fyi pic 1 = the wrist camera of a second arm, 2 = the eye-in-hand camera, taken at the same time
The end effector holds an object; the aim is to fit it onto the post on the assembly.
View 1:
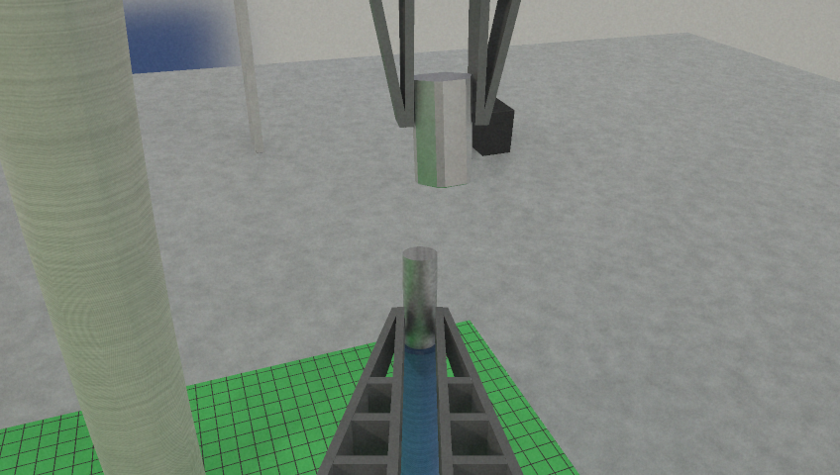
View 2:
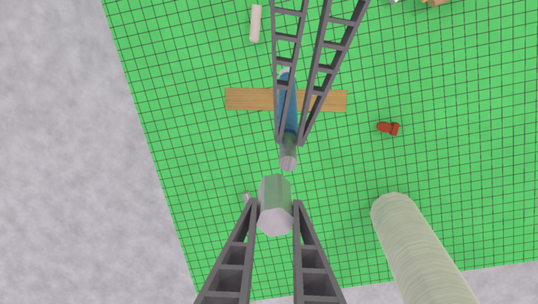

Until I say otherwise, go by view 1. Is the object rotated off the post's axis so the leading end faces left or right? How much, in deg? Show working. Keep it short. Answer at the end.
Leading end at (444, 179)
20 mm back along its center line: (442, 94)
If it were straight, that would be at (445, 94)
The difference has a component of 3.3 px left
At about 4.43 px/mm, that's 3.3 / 4.43 = 0.7 mm
Its tail end leans asin(0.7 / 20) = 2° that way, so its leading end points right
=> Right, 2°
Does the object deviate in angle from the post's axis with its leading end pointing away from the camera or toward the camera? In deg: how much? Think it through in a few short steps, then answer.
If it were straight, the object would be seen about 73° from end-on
It's seen about 73° from end-on
Its tail end leans 73 - 73 = 0°
=> 0°
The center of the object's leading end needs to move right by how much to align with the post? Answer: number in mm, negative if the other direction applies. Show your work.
Leading end at (444, 179), post at (419, 253)
Gap along the axis ≈ 18.8 mm
Pushed straight on, it lands at (442, 251)
Its miss has a component of 22.9 px right
Scale that way ≈ 4.02 px/mm
Offset = 22.9 / 4.02 = 5.7 mm
=> -5.7
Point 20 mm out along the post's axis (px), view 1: (419, 175)
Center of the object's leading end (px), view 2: (274, 186)
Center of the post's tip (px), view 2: (287, 163)
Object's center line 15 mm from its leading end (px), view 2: (274, 208)
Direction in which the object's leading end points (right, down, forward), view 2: [0.00, -0.49, 0.87]
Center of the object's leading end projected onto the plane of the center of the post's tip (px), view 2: (275, 164)
